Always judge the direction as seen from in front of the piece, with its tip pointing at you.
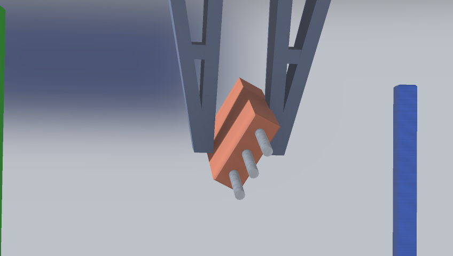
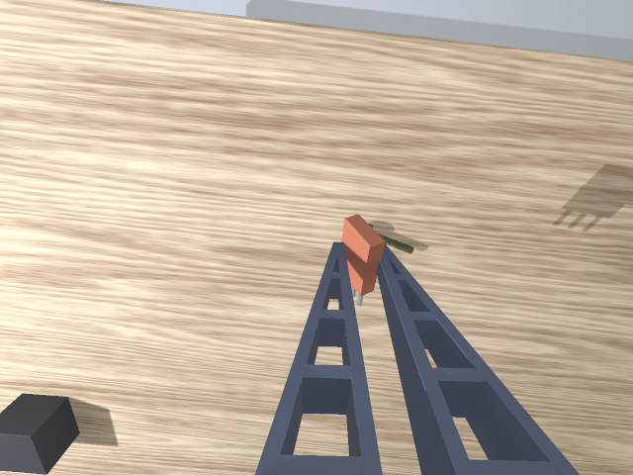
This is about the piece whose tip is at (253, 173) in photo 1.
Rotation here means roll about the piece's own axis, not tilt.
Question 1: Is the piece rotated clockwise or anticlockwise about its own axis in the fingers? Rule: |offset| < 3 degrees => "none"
Clockwise
